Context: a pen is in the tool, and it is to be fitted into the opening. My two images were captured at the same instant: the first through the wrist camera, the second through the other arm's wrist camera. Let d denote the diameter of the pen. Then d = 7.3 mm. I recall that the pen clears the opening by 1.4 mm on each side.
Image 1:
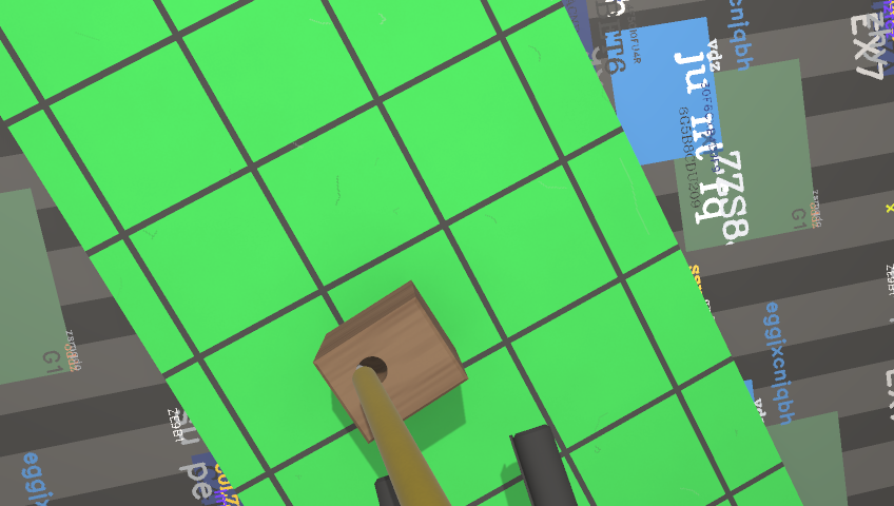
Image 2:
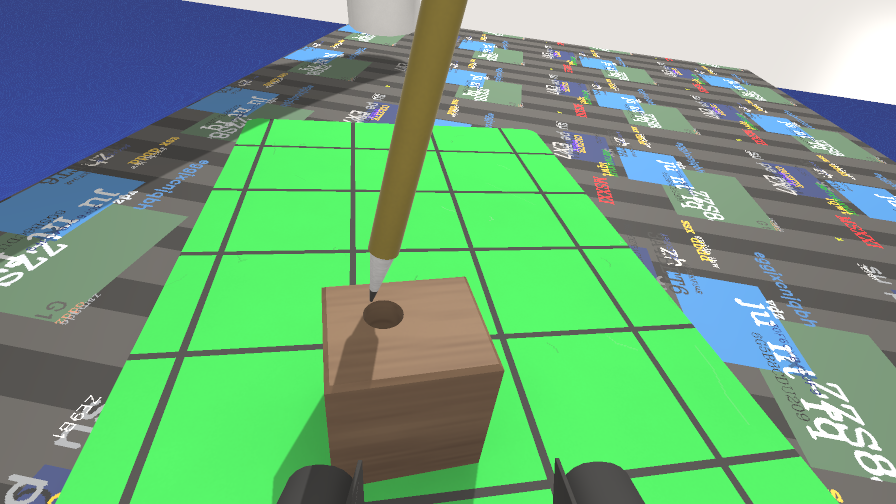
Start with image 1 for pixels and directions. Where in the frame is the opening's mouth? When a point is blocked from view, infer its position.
[372, 371]
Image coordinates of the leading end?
[358, 365]
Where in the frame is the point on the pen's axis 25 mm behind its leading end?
[367, 385]
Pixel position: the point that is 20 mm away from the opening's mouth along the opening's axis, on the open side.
[370, 391]
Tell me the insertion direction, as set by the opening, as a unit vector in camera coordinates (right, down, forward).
[-0.10, -0.09, 0.99]
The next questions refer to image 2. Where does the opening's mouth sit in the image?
[383, 314]
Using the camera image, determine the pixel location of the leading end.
[371, 301]
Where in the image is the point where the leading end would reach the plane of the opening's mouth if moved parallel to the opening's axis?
[371, 303]
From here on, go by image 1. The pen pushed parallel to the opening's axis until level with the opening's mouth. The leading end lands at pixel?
[358, 365]
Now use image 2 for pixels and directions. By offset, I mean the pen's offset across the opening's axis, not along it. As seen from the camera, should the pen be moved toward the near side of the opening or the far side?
near
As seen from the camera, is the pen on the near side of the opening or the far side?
far
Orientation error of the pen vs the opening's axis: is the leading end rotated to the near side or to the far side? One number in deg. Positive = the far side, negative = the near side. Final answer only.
1
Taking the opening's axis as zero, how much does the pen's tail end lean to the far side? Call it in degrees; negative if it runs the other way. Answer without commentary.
-1
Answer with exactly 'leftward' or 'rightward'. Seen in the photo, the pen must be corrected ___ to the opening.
rightward
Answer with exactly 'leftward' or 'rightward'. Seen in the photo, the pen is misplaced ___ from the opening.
leftward
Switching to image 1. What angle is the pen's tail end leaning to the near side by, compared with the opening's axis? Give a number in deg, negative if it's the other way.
4
